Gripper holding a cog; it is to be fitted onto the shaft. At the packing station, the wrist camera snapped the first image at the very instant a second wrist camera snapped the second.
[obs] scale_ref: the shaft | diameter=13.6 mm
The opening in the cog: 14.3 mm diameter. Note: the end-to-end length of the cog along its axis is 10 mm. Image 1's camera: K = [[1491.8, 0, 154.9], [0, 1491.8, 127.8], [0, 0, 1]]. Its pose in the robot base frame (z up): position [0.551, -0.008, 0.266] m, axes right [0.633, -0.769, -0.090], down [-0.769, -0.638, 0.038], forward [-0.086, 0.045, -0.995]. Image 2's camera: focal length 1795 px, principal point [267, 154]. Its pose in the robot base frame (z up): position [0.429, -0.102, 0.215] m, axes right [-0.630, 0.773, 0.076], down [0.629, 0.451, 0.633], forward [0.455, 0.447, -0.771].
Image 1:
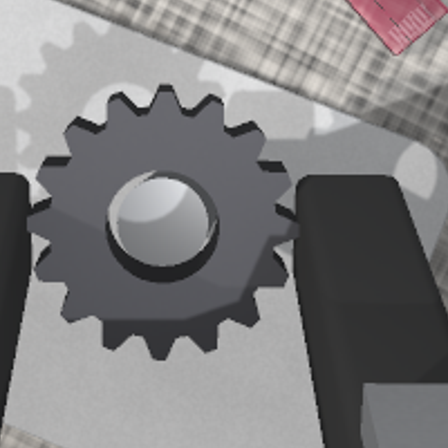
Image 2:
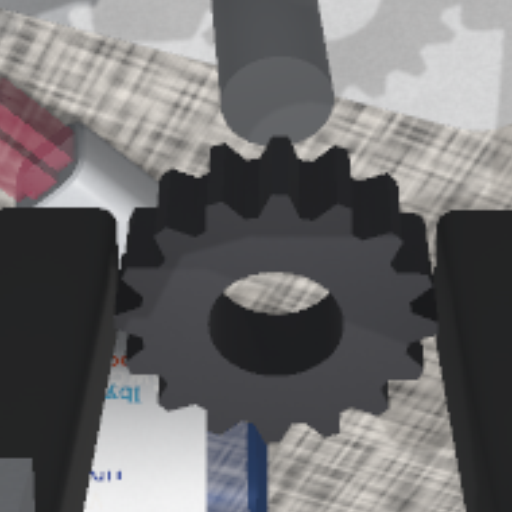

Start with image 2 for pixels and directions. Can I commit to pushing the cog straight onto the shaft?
No. Tilt the cog's tail end 4 degrees right and 5 degrees to the far side, pivoting on its leading end. Shift the cog 2.4 mm right and 3.7 mm to the near side. Then push it straight on.
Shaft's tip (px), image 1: [162, 223]
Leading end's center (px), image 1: [162, 213]
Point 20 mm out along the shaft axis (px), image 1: [149, 238]
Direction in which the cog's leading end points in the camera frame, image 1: [0.01, -0.12, 0.99]
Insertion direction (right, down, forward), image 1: [0.09, -0.04, 1.00]
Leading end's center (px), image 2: [276, 263]
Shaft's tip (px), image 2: [277, 102]
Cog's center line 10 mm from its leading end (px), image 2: [275, 322]
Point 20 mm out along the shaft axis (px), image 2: [292, 213]
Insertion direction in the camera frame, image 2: [-0.08, -0.63, 0.77]
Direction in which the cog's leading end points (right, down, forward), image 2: [0.01, -0.57, 0.82]
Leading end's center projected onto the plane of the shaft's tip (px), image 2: [260, 129]
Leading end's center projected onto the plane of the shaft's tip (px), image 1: [176, 197]

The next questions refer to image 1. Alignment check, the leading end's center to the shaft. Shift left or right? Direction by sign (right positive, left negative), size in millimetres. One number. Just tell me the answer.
-2.1

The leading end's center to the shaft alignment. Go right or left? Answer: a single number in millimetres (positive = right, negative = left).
-2.1

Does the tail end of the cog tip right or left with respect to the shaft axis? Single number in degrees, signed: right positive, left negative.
5

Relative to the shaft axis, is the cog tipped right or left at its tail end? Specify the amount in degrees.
5 degrees right
